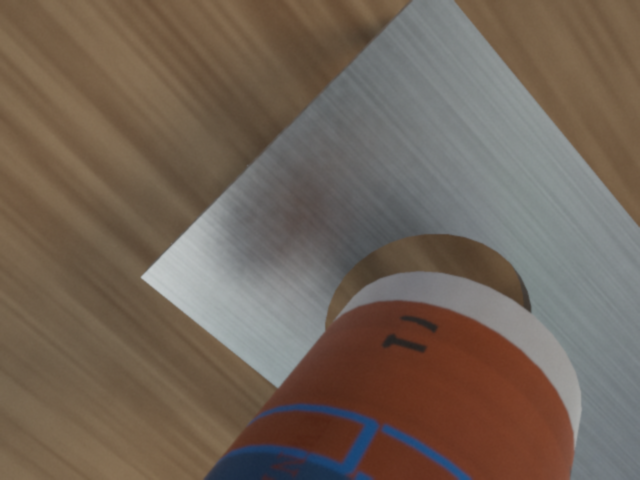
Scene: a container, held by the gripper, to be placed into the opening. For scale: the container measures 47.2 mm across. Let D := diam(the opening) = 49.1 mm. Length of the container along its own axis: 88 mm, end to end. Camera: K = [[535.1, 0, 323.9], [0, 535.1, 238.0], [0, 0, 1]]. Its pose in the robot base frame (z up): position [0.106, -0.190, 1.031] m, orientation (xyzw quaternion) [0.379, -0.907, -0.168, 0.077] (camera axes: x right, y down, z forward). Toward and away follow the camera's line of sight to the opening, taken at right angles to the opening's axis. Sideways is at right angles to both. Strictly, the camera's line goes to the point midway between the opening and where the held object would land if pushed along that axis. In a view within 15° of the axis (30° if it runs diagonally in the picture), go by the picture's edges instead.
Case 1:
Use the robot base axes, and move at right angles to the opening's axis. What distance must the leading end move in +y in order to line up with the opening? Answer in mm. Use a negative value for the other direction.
3

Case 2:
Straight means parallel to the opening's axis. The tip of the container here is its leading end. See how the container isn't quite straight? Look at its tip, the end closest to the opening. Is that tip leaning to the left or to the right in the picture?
Right

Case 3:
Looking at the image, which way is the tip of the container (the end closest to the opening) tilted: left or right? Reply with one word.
right

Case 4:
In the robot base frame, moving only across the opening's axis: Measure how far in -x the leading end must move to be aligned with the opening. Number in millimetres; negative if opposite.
3

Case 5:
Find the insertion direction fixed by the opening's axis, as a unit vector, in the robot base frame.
[0.00, 0.00, -1.00]

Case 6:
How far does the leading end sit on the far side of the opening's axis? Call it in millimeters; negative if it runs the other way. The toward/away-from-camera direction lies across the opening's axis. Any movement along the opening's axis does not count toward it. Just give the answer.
-4

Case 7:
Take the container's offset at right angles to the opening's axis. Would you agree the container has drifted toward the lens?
Yes

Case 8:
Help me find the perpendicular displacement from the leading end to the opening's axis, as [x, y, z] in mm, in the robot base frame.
[-3.4, 2.7, 0.0]
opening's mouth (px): (428, 330)
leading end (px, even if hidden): (449, 371)
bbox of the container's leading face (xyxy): [350, 276, 569, 455]
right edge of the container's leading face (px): (566, 372)
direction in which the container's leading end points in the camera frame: [0.48, -0.45, 0.75]
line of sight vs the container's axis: 44.5 degrees

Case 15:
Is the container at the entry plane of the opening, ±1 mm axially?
no
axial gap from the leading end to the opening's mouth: 23 mm
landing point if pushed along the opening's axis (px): (427, 314)
